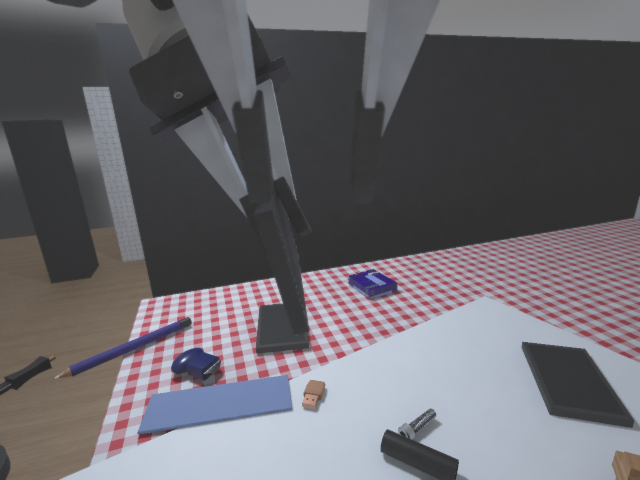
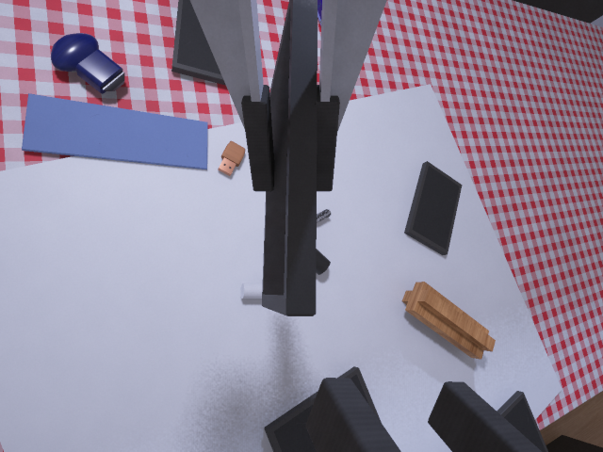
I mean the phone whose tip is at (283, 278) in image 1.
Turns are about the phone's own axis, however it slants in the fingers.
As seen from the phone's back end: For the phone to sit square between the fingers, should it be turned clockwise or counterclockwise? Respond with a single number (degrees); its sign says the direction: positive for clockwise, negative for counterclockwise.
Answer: +12
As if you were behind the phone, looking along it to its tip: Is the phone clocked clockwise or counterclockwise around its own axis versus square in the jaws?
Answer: counterclockwise
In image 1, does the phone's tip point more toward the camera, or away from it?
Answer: toward
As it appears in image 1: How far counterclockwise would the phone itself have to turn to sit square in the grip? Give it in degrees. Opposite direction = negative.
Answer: +12
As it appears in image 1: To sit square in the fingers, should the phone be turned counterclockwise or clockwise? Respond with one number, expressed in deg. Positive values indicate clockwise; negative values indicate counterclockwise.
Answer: -12
